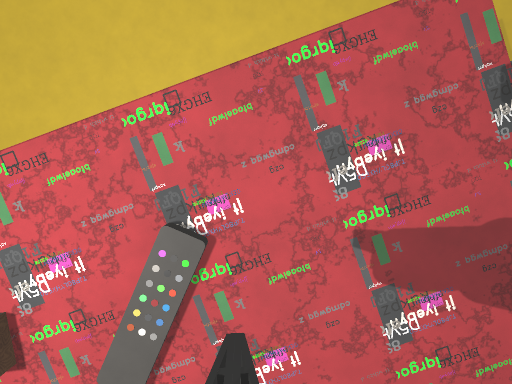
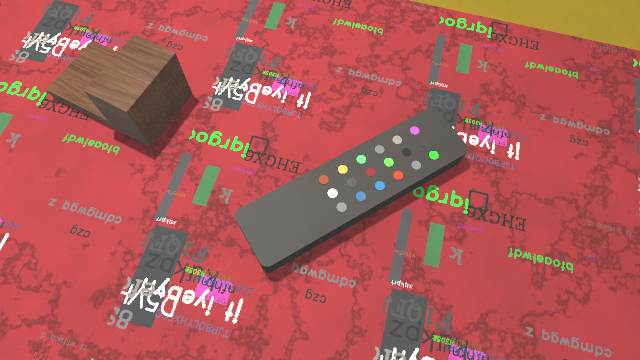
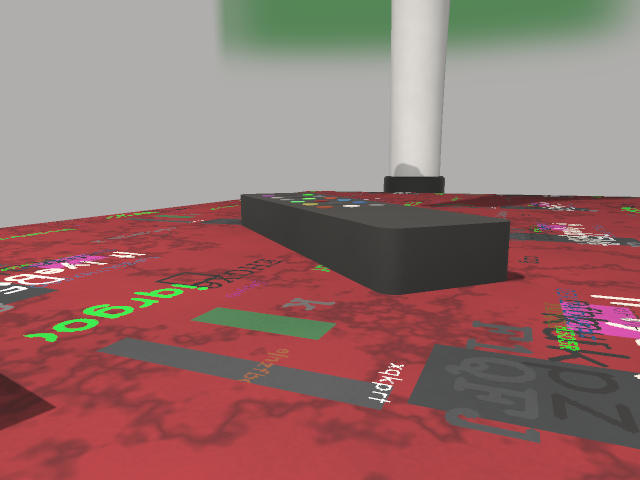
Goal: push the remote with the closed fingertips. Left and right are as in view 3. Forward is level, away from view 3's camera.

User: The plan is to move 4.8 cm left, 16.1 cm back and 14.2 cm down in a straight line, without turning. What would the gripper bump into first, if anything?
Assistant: Nothing
